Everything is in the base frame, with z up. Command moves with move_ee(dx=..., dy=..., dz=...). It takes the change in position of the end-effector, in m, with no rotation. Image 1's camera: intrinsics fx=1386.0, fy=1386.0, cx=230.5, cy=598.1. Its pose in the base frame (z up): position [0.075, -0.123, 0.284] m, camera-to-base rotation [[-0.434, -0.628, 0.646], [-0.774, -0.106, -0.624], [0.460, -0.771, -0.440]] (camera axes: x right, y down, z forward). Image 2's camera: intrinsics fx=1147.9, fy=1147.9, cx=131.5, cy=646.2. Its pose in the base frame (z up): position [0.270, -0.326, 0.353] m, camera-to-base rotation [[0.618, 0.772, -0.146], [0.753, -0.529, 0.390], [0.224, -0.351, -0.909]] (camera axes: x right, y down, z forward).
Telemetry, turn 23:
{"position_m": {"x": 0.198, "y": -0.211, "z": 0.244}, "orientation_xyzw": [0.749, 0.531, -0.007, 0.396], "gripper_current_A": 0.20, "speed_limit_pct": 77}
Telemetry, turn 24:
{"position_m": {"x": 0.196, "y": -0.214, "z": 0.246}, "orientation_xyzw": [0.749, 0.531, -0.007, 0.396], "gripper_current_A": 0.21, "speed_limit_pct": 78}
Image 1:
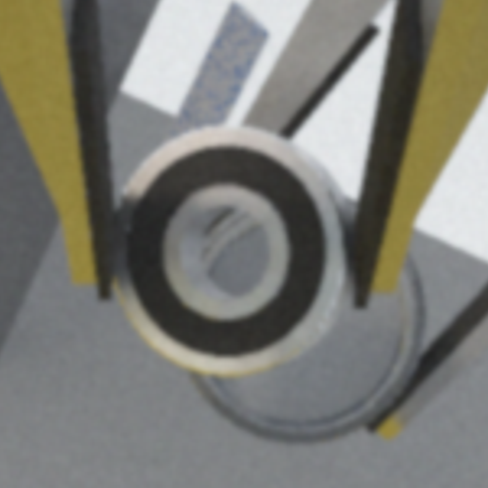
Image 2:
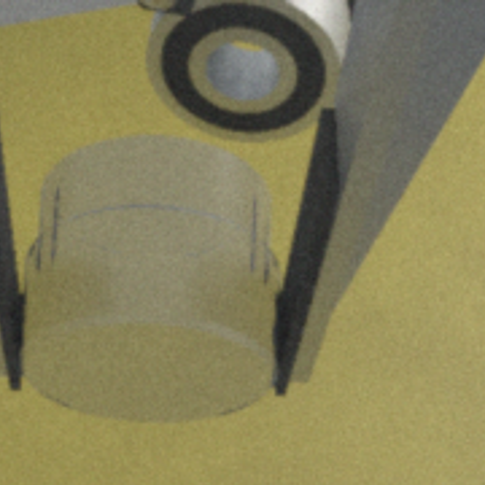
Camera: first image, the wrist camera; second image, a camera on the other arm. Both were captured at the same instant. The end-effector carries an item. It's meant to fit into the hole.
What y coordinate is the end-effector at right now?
-0.214 m
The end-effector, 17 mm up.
move_ee(dx=0.000, dy=0.000, dz=0.017)
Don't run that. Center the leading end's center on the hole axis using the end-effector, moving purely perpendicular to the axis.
move_ee(dx=-0.007, dy=-0.007, dz=-0.005)
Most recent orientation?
[0.749, 0.531, -0.007, 0.396]
